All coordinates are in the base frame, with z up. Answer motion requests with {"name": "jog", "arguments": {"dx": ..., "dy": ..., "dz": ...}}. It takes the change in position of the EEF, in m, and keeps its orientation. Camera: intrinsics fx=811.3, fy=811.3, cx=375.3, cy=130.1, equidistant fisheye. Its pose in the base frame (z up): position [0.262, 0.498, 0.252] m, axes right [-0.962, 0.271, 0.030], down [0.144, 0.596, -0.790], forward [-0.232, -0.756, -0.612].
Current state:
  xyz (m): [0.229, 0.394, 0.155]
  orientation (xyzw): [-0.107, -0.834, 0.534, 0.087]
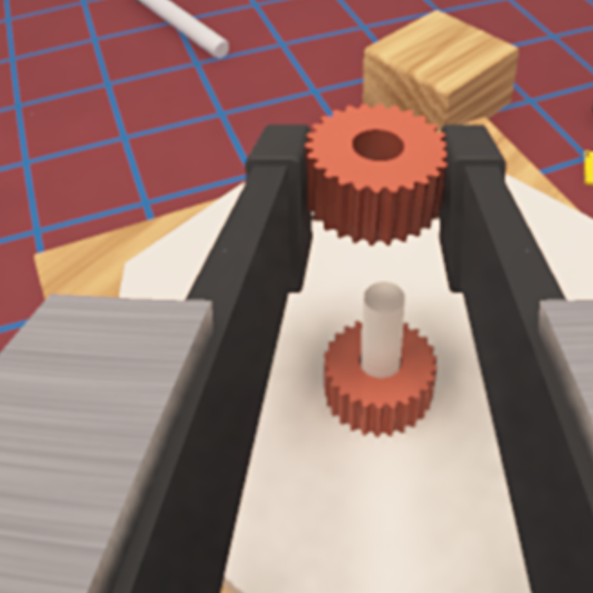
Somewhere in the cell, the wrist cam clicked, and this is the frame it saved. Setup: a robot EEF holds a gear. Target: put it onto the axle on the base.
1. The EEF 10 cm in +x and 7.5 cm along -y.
{"name": "jog", "arguments": {"dx": 0.100, "dy": -0.075, "dz": 0.000}}
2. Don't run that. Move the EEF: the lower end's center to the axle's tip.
{"name": "jog", "arguments": {"dx": -0.001, "dy": 0.004, "dz": -0.022}}
